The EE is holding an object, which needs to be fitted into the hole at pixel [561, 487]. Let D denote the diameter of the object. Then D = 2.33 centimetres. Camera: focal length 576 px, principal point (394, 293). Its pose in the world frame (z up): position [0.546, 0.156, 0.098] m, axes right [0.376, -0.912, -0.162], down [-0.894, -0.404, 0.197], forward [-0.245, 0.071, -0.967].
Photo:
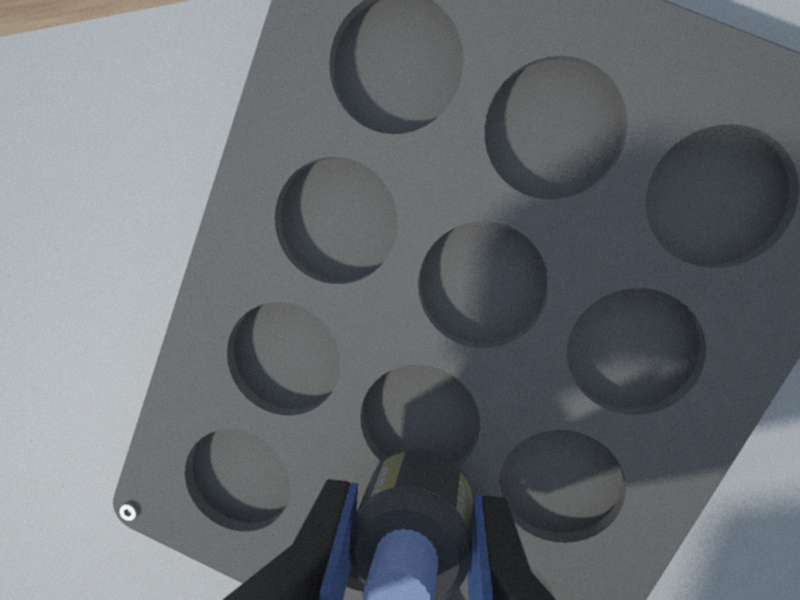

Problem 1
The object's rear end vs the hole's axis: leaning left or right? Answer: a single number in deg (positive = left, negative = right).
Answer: -0.4
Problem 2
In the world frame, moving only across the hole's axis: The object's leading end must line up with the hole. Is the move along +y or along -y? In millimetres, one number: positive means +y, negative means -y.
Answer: -26
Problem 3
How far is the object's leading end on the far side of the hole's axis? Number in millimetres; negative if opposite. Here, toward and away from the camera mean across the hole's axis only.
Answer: 3
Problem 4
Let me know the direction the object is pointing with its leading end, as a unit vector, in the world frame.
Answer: [-0.03, 0.00, -1.00]
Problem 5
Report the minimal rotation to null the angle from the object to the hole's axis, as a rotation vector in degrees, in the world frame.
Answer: [0, -1, 0]
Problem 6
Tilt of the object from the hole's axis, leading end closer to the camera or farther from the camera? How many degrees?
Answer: 1.4° farther
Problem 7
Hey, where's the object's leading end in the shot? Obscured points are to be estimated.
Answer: (420, 493)
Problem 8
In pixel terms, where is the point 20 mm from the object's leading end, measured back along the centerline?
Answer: (409, 547)
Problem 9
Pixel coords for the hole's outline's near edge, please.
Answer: (562, 429)
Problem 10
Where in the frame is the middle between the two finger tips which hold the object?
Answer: (412, 522)
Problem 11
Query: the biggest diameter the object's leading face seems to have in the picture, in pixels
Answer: 87
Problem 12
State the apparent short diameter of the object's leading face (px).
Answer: 78
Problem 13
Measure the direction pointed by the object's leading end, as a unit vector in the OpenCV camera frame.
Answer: [0.16, -0.17, 0.97]
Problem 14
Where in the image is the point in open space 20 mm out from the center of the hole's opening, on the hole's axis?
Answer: (574, 545)
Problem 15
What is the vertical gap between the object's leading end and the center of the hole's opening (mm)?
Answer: 0
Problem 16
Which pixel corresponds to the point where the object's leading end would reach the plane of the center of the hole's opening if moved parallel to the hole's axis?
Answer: (421, 492)
